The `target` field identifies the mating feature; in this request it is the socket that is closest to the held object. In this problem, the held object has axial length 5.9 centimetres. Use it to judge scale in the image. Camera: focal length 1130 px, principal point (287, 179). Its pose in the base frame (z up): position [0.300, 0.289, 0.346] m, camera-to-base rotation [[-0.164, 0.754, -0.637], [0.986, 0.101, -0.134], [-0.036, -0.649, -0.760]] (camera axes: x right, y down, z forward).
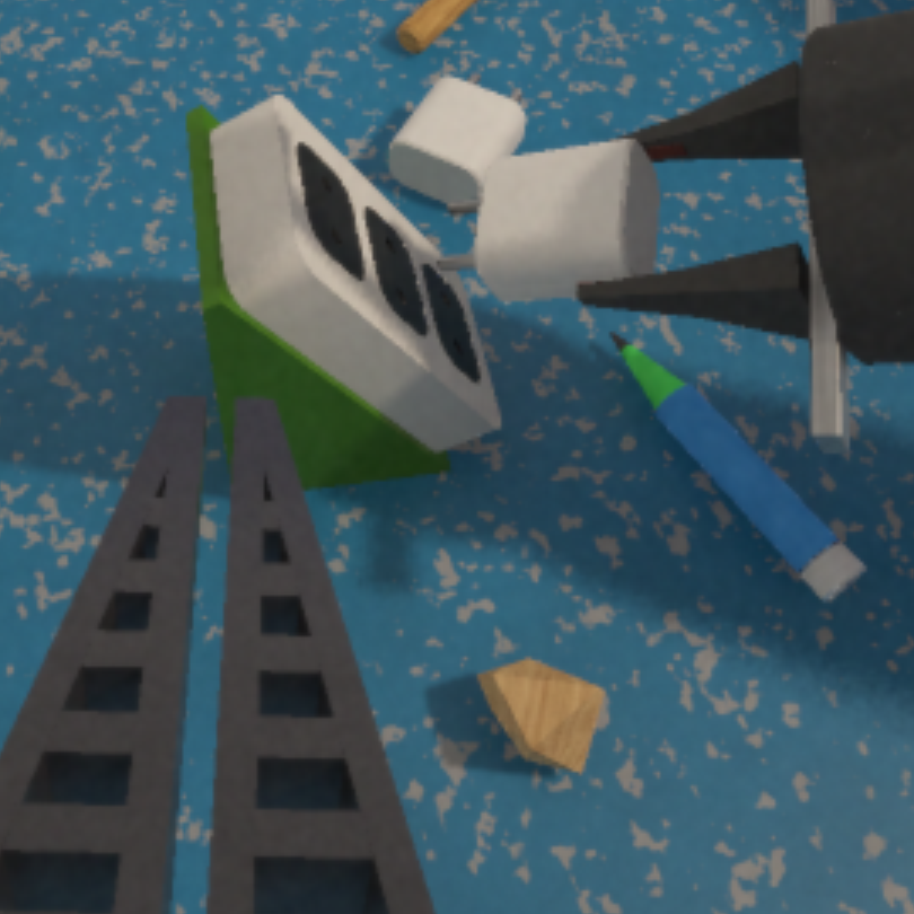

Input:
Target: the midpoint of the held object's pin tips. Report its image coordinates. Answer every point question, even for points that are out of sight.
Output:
(445, 236)

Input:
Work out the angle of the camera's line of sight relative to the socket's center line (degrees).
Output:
73°

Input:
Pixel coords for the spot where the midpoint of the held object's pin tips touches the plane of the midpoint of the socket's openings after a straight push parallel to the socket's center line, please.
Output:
(389, 262)

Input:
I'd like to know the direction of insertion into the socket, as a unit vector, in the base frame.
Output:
[0.24, -0.82, -0.51]

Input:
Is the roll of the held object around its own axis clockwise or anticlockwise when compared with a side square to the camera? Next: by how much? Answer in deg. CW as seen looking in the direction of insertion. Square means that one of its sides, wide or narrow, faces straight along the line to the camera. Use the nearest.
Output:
Clockwise, 34°

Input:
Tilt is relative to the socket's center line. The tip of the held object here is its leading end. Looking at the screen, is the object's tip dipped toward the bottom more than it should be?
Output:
No

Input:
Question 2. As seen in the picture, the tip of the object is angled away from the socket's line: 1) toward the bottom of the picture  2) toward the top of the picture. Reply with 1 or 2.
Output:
2

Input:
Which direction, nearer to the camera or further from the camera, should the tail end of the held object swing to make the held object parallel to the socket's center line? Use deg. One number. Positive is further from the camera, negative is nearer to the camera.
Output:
14

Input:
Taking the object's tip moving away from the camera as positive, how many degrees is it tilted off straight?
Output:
14°

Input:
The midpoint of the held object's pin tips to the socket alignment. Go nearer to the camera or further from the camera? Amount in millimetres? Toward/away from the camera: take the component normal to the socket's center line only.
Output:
Unclear from this view: probably between 10.0 mm nearer and 5.0 mm further. A closer look or another angle would help.

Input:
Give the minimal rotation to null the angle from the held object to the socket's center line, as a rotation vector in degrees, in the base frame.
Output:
[2, -11, 18]

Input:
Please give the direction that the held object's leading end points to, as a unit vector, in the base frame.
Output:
[-0.13, -0.86, -0.49]

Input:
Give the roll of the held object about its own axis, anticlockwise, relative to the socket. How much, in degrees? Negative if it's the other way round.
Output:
-3
